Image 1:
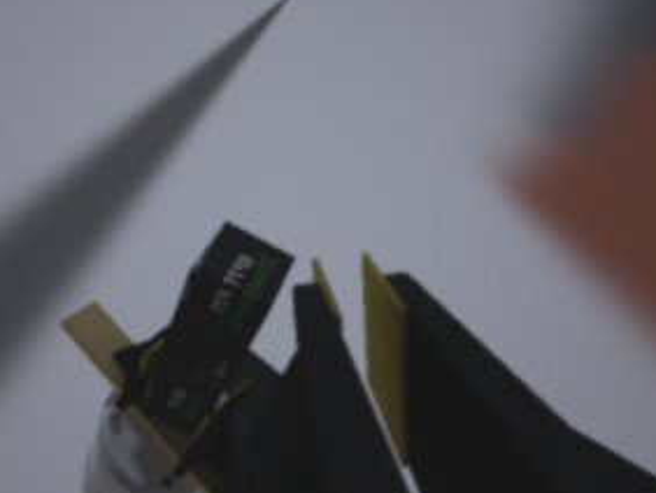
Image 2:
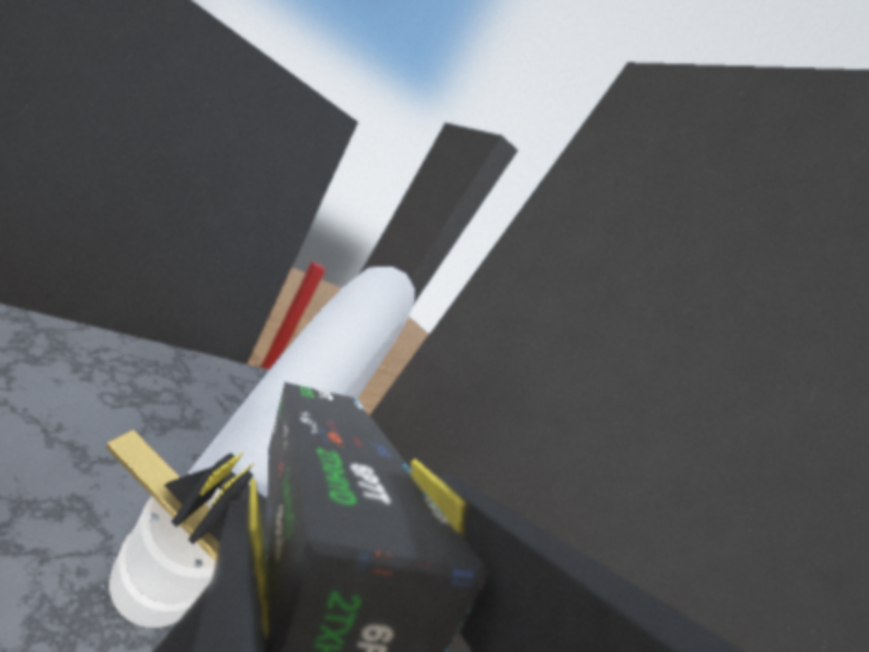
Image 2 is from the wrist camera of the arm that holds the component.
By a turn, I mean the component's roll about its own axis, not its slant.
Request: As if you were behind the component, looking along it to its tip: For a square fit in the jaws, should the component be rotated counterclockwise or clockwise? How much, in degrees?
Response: counterclockwise, 19°

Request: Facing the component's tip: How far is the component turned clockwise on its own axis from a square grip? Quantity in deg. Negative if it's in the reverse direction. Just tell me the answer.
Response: -19

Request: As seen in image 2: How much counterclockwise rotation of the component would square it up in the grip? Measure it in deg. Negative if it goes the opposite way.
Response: 19
